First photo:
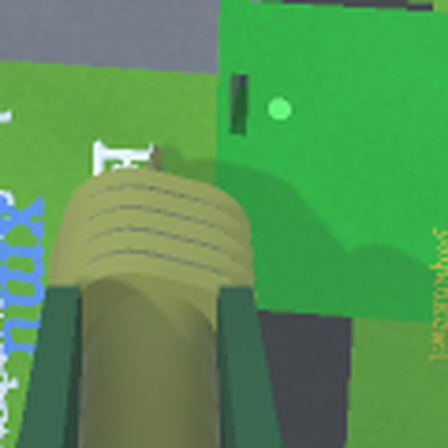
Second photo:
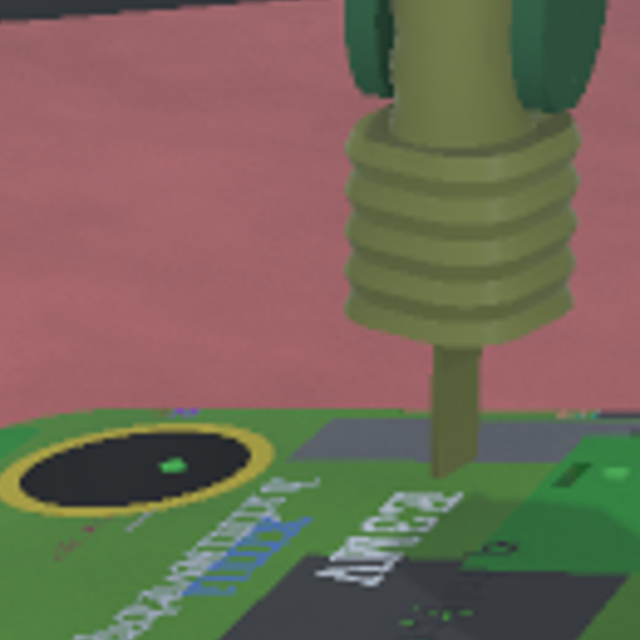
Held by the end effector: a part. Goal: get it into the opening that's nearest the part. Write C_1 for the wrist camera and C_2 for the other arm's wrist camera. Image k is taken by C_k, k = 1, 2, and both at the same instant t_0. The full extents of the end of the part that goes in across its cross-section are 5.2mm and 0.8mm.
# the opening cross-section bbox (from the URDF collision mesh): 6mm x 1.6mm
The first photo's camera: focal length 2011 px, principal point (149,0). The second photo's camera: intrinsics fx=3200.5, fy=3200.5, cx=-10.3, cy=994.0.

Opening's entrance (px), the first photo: (238,104)
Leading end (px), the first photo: (149,169)
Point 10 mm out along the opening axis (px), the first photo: (228,158)
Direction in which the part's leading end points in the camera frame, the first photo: [0.00, -0.45, 0.89]
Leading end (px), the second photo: (453,468)
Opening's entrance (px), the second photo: (571,475)
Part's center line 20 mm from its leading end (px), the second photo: (460,217)
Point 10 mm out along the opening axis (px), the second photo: (563,351)
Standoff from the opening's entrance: 0.25 cm
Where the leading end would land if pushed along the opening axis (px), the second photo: (456,498)
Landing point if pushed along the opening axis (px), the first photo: (152,156)

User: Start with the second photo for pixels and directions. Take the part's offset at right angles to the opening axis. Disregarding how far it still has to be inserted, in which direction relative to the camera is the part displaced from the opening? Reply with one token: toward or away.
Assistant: toward

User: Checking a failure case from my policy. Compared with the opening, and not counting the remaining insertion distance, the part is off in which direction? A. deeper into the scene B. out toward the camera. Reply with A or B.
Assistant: B

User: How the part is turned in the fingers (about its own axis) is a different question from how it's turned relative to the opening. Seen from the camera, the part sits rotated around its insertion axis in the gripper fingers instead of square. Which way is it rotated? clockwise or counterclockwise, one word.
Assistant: clockwise

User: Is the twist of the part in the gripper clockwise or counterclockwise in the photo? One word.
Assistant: clockwise

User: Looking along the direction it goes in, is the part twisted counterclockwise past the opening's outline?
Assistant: No.

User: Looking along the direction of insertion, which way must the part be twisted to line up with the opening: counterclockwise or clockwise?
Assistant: counterclockwise

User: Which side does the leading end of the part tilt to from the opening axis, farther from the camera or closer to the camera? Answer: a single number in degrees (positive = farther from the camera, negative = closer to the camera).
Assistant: +5

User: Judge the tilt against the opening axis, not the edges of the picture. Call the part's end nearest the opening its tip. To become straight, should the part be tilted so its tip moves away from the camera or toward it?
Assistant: It should be tilted so its tip moves toward the camera.

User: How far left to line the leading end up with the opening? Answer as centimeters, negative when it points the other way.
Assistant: -0.90

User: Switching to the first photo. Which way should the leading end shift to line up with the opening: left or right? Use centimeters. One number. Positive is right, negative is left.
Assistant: +0.63
